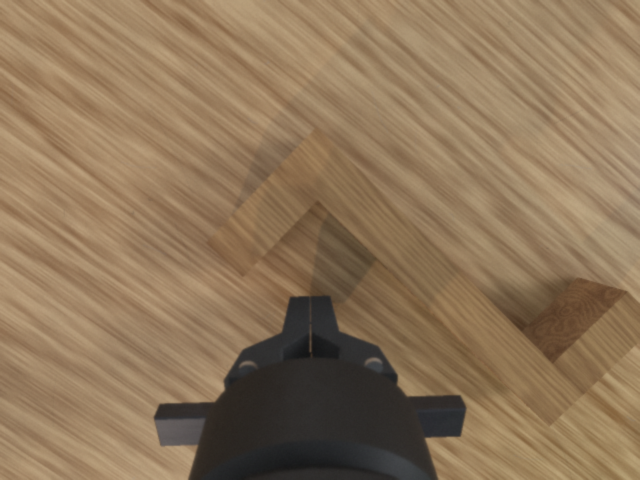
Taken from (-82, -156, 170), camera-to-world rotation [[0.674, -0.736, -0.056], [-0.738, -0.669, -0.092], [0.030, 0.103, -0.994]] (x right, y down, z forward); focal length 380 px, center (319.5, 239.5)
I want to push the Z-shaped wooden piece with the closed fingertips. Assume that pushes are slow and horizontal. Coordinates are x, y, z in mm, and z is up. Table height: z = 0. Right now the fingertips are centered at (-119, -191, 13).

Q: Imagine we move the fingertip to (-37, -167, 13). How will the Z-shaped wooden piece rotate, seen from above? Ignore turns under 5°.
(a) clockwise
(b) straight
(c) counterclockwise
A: a

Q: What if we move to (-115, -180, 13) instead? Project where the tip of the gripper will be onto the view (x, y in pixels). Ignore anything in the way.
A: (297, 295)

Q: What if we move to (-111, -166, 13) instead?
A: (280, 267)
